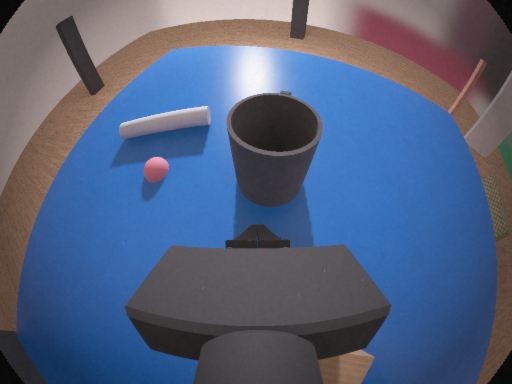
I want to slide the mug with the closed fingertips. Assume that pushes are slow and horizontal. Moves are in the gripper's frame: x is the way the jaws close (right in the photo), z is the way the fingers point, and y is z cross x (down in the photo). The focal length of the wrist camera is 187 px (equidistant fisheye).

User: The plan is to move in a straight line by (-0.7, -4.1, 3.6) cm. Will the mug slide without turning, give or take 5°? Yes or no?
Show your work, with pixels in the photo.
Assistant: The push goes from (257, 227) to (250, 177).
In the photo, it goes mostly up.
The center of mass is at (273, 152). Projected to the push's height, it's at (271, 165).
The push's line passes left of the center of mass.
Pushing up, left of the center of mass, turns it clockwise.
Answer: No
